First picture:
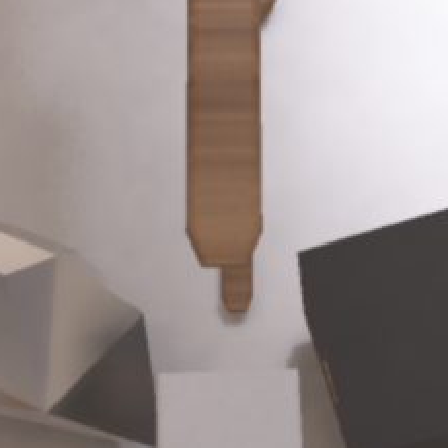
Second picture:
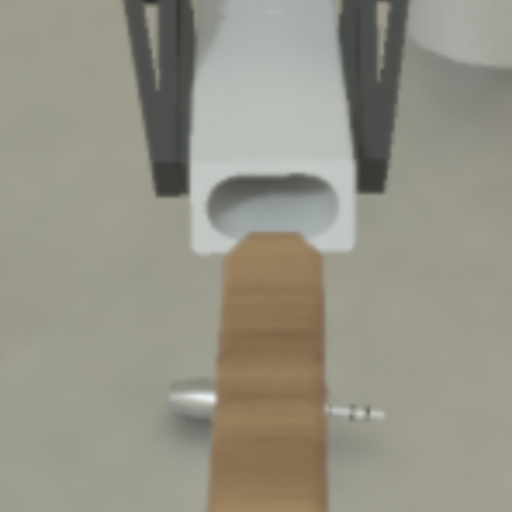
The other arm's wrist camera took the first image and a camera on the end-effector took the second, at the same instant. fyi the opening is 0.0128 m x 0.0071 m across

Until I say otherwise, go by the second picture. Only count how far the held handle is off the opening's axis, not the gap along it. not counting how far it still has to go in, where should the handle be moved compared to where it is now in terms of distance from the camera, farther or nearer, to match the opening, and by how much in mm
farther, 3.3 mm
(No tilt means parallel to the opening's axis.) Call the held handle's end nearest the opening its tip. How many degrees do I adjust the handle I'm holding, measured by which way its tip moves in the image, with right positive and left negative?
-2°
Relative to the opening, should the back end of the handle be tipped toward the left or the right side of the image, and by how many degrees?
Toward the right side, 2 degrees
